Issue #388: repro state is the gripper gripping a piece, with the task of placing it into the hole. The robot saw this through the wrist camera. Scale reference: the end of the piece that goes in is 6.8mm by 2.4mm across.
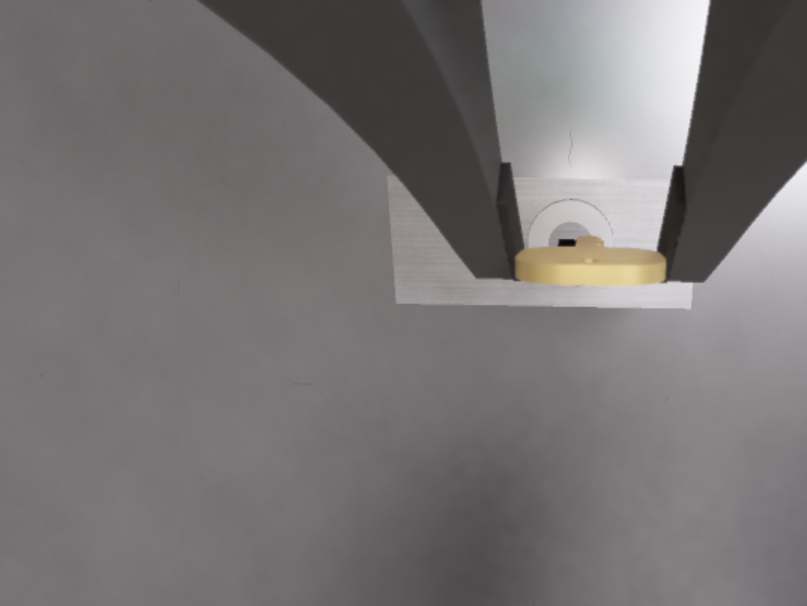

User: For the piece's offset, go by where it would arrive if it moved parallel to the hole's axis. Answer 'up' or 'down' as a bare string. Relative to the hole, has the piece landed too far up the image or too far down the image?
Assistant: up
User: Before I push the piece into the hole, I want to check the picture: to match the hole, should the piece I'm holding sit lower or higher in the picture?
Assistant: lower
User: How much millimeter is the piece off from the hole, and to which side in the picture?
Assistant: 5.8 mm to the right
